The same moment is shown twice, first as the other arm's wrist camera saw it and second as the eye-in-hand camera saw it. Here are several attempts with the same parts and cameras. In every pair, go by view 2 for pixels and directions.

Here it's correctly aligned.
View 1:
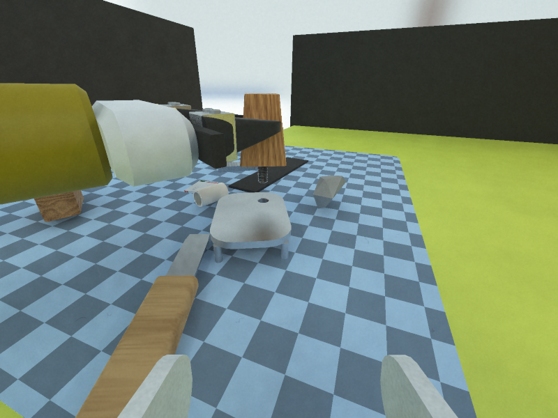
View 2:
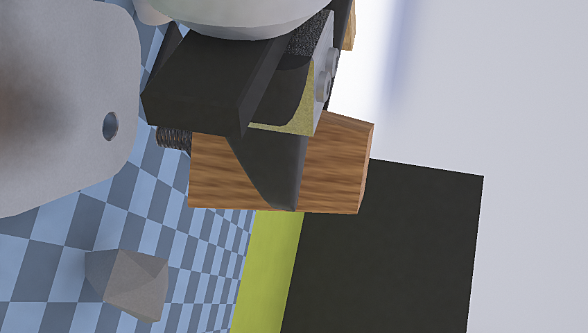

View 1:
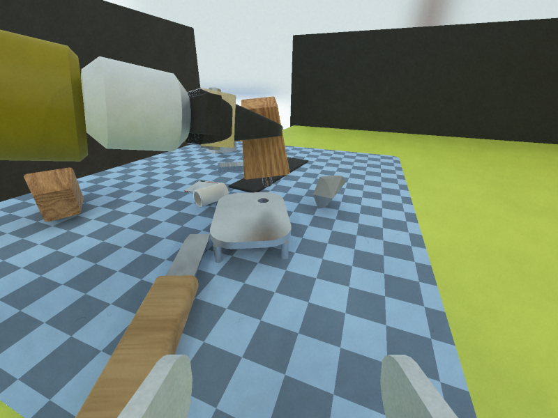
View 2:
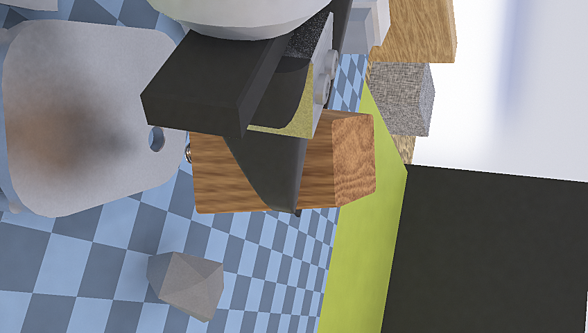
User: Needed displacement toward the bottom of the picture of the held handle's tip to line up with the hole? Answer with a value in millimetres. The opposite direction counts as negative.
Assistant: -3.6
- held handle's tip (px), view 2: (192, 152)
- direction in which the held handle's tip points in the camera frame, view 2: [-0.81, -0.04, 0.59]

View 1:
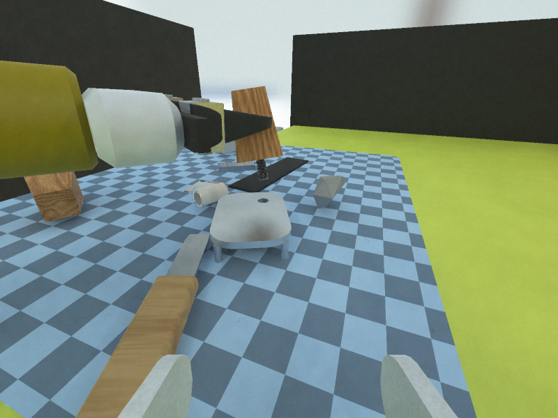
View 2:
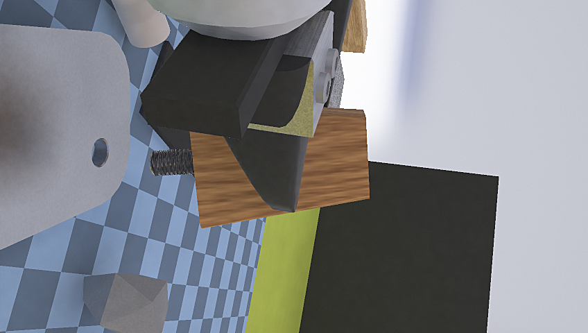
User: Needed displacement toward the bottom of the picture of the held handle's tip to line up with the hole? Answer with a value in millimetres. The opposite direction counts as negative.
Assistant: -1.1
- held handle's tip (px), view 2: (153, 163)
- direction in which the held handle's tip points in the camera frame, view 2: [-0.99, 0.05, 0.11]

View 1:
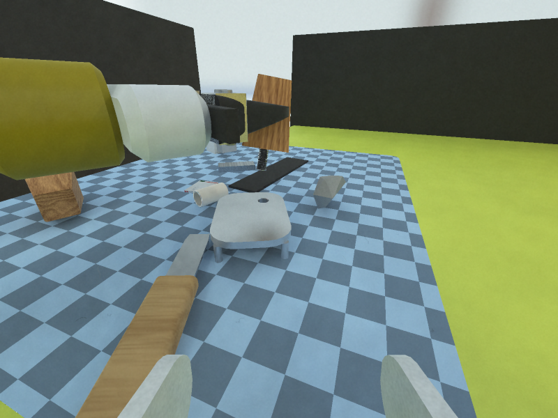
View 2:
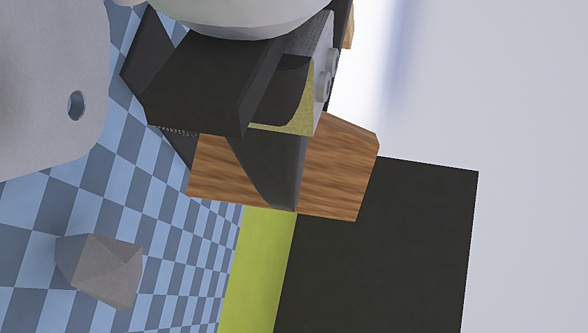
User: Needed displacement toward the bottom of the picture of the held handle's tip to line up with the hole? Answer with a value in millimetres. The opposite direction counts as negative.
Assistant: 1.1
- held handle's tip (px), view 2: (157, 114)
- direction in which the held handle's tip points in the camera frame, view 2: [-0.96, -0.28, 0.02]

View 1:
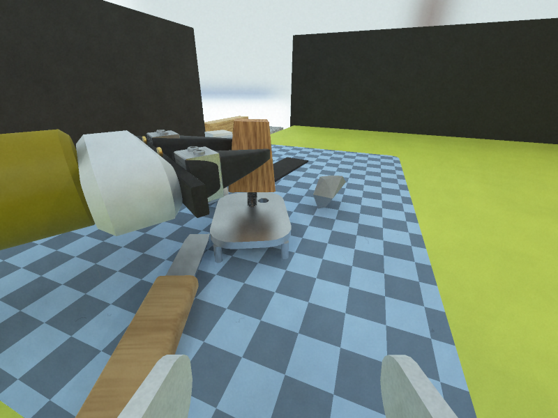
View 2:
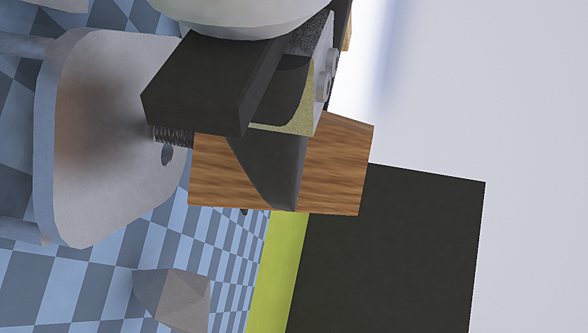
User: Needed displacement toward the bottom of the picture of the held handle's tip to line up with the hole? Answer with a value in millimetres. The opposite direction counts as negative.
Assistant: 6.7
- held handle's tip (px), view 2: (157, 129)
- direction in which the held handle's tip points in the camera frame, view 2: [-0.97, -0.19, 0.13]
